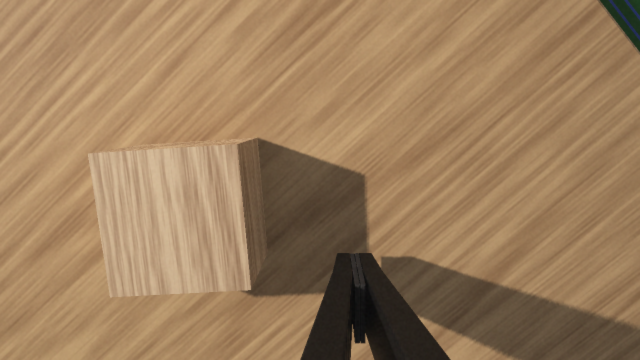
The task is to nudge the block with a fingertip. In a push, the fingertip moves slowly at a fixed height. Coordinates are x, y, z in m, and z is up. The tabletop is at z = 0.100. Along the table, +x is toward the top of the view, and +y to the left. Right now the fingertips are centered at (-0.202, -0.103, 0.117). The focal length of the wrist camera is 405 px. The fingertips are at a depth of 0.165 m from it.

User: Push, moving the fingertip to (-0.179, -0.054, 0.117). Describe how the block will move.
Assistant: It slides along with almost no turn.
